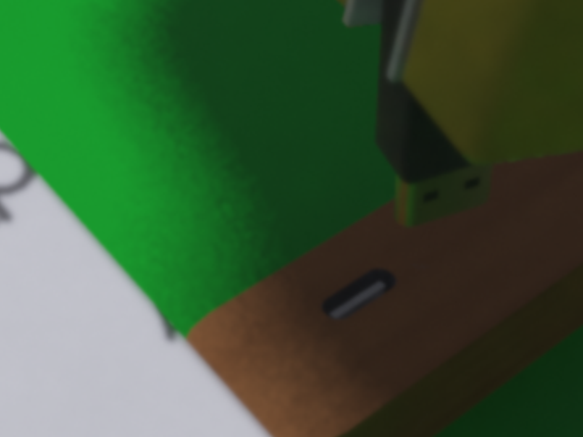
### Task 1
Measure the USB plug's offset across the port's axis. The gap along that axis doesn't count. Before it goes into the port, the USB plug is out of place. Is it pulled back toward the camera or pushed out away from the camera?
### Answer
Pulled back
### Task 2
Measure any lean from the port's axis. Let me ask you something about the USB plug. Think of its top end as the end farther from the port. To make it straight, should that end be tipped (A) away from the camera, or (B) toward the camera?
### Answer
A
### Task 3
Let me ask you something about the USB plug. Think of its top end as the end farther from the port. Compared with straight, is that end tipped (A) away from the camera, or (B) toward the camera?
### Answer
B
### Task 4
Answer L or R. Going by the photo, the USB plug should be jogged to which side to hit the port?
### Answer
L
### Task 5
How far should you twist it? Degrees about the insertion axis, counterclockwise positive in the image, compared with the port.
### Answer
+21
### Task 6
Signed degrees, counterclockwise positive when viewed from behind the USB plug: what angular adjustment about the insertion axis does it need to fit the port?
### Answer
+21
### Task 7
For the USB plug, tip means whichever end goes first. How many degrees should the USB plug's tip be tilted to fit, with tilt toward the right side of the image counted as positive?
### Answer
-5°
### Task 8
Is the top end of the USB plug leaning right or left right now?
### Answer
Left
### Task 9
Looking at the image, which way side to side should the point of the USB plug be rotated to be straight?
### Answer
Left
